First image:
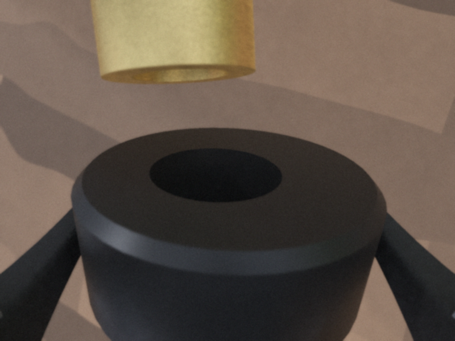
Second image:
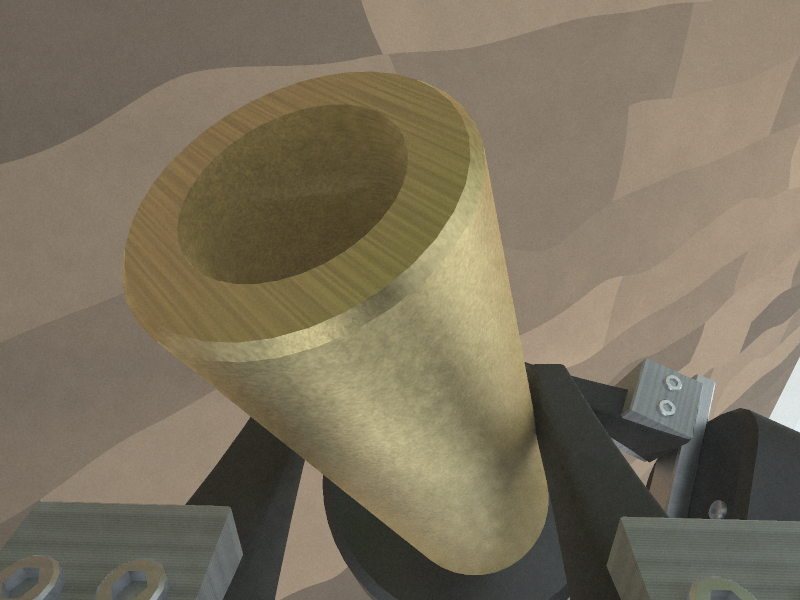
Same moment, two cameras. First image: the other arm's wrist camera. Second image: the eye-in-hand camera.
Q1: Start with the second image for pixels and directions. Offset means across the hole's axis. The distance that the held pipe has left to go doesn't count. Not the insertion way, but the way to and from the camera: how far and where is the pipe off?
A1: 7.8 mm too close to the camera

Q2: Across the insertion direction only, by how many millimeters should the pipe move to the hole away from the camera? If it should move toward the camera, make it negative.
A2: +7.8 mm

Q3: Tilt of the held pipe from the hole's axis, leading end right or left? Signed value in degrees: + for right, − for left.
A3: 13
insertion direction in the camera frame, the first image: [-0.05, 0.92, 0.40]
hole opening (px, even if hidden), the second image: [473, 485]
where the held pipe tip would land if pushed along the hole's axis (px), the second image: [465, 518]
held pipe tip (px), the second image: [471, 492]
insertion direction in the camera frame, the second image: [0.03, 0.58, 0.81]
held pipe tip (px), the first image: [180, 76]
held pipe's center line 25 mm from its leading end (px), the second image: [446, 450]
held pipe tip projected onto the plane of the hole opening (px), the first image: [182, 170]
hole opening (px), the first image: [216, 170]
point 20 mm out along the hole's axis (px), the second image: [480, 457]

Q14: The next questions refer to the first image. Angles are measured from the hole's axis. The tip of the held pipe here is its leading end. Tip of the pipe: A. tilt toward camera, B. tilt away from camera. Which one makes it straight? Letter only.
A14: B

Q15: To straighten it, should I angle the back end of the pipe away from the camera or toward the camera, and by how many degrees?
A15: Toward the camera, 13 degrees
